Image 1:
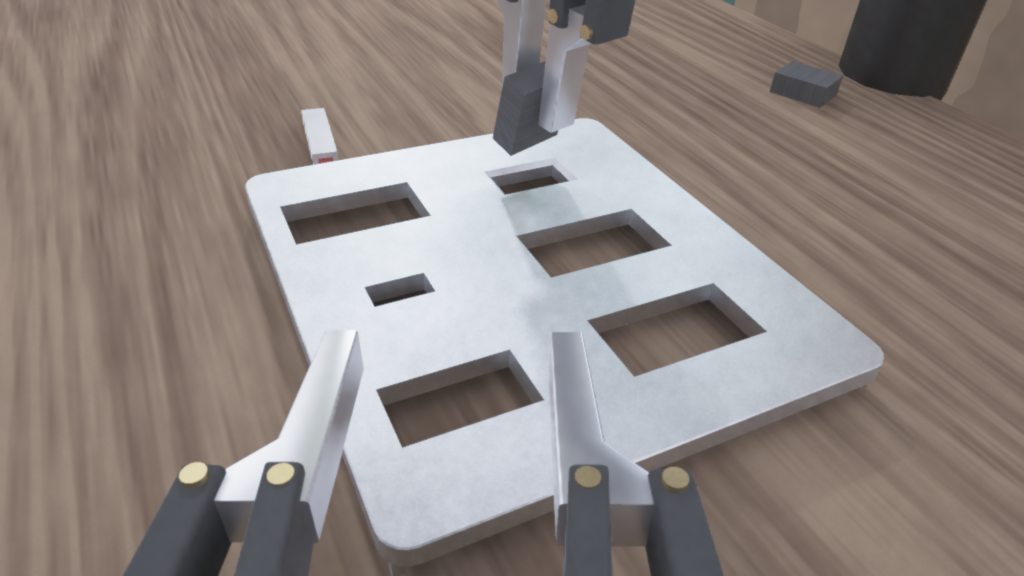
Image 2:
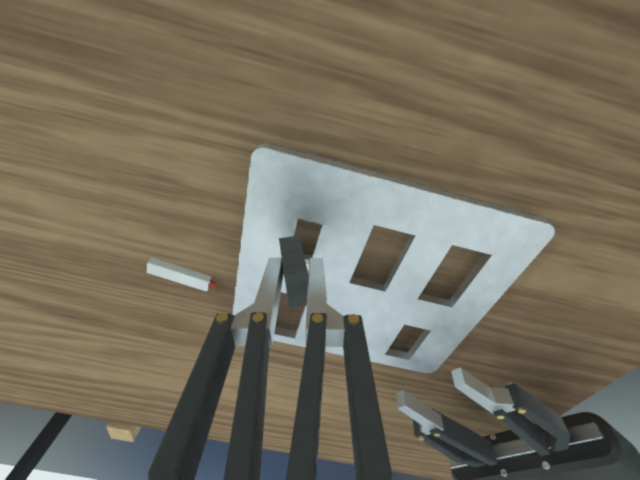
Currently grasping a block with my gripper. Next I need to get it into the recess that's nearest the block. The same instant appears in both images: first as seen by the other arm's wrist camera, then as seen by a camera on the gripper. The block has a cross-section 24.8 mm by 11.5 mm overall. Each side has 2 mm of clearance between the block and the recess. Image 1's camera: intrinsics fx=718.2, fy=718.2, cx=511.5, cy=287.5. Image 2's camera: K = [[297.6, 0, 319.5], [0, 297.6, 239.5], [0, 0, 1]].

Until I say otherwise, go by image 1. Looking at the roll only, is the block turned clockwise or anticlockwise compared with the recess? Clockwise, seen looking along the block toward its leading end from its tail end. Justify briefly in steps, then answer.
Across its leading end, its midline runs from (516, 128) to (534, 145)
Matched to the recess, that would run from (519, 127) to (531, 146)
So it's rolled about 16° anticlockwise
So: Anticlockwise

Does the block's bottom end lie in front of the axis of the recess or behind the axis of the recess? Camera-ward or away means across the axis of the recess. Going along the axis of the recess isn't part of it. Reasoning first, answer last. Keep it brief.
Image 1: leading end at (525, 136), recess at (530, 175)
Image 2: leading end at (290, 253), recess at (304, 242)
Let g be the gap along the axis, d the offset away from image 1's camera, and s the offset to the right in image 1
s ≈ -3.3 mm
In image 1 it looks 14.9 mm out along the axis: 0.87 g + 0.49 d = 14.9
In image 2 it looks -6.9 mm across the axis (right is positive): -0.84 d + 0.54 s = -6.9
Solving: g = 13.7 mm, d = 6.1 mm
So: Behind

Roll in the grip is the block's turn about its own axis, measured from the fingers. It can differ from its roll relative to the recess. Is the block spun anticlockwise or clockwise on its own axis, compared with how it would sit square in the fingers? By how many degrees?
1° anticlockwise

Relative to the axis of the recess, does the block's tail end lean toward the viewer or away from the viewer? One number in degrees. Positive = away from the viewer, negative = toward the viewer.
-14

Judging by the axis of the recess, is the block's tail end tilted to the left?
No

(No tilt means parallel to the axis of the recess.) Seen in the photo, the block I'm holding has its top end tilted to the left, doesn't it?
No
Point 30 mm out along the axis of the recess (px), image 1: (535, 105)
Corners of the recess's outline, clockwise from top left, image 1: (490, 173), (553, 160), (571, 178), (506, 191)
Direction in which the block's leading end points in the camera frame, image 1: [-0.17, 0.59, 0.79]
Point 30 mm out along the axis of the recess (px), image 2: (298, 274)
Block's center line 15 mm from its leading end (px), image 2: (294, 271)
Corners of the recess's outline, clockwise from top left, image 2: (297, 220), (322, 226), (311, 262), (288, 256)
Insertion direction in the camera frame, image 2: [0.07, -0.57, 0.82]
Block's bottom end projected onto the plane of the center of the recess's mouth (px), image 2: (294, 239)
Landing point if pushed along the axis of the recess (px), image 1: (523, 167)
